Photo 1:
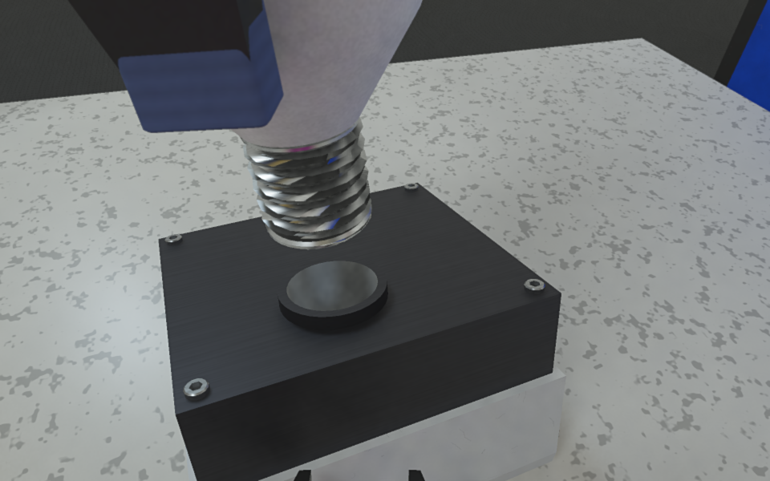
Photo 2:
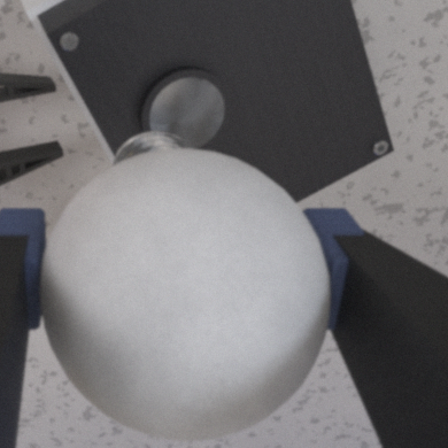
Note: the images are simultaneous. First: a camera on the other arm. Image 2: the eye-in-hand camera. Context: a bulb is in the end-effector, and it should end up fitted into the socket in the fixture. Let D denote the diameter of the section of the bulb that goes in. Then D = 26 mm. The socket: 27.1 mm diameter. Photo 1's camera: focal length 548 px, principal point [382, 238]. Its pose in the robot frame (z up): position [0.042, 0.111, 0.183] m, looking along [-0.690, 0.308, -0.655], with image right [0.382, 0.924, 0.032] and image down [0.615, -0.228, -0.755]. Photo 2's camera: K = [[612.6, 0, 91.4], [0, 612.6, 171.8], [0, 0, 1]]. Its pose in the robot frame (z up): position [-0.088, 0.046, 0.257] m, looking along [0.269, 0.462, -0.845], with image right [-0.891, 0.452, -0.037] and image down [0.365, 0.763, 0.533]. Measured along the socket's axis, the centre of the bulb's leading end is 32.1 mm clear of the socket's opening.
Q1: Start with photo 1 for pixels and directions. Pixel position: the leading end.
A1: [319, 217]
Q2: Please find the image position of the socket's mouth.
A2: [332, 284]
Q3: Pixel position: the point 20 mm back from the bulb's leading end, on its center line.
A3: [304, 142]
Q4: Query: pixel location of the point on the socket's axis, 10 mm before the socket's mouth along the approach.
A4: [328, 254]
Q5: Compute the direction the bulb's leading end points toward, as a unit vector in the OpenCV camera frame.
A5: [0.09, 0.78, 0.62]
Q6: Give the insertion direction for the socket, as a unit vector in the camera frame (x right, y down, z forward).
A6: [0.06, 0.88, 0.47]
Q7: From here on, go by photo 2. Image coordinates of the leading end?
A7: [153, 168]
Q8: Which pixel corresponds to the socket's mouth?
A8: [187, 115]
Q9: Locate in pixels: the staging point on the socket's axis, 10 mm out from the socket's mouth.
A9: [196, 125]
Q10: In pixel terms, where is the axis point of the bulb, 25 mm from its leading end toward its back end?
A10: [162, 208]
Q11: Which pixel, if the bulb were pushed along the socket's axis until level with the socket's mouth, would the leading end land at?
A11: [129, 129]
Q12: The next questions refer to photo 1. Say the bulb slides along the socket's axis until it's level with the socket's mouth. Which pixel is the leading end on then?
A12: [333, 327]
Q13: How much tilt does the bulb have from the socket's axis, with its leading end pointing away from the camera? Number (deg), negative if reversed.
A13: 10
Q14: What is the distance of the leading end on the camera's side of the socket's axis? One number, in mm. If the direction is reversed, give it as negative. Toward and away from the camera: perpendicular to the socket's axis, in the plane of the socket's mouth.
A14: 21.0
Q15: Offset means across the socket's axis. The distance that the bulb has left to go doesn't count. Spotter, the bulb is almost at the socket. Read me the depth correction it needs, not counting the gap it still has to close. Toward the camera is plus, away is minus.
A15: -21.0 mm
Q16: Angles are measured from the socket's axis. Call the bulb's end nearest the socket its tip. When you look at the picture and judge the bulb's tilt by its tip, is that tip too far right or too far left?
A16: The tip is too far right.
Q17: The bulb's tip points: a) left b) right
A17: b
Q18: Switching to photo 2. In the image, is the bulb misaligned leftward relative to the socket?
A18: Yes
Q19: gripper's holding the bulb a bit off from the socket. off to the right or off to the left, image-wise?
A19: to the left
